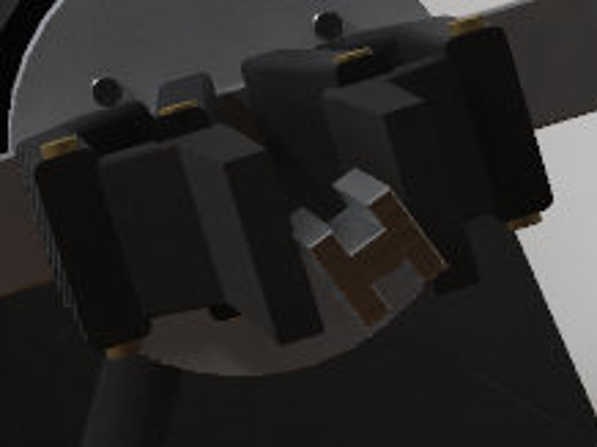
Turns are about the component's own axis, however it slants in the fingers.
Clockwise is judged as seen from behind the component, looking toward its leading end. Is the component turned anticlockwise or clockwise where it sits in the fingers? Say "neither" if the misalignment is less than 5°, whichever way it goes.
Clockwise
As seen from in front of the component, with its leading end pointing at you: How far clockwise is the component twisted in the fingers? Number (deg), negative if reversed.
-19
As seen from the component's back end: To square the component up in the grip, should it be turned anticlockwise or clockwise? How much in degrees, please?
Anticlockwise, 19°
